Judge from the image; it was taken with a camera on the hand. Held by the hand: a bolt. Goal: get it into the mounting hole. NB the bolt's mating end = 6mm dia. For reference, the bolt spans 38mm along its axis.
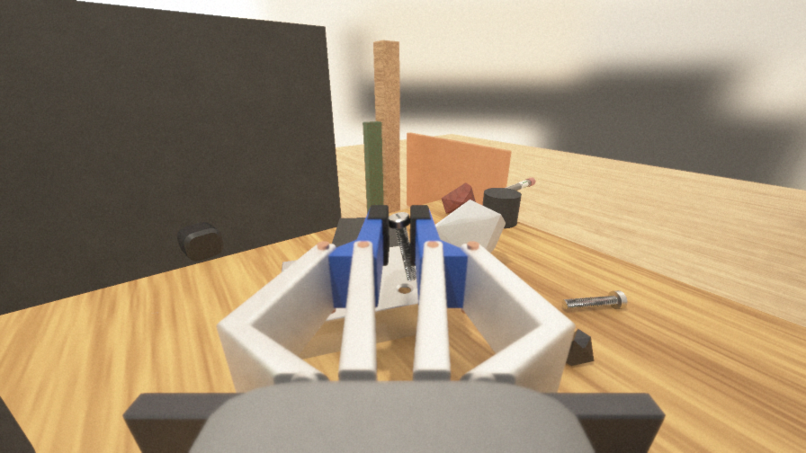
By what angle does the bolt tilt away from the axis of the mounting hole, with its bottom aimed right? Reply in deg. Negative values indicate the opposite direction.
+11
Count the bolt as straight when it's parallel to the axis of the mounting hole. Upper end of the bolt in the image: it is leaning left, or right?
left
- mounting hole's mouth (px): [404, 288]
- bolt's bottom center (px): [411, 278]
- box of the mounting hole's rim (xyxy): [398, 284, 411, 292]
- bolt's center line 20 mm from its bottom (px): [405, 247]
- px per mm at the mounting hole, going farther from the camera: 1.0
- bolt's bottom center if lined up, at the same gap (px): [404, 278]
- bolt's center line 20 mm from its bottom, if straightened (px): [412, 246]
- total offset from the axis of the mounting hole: 4.1 mm
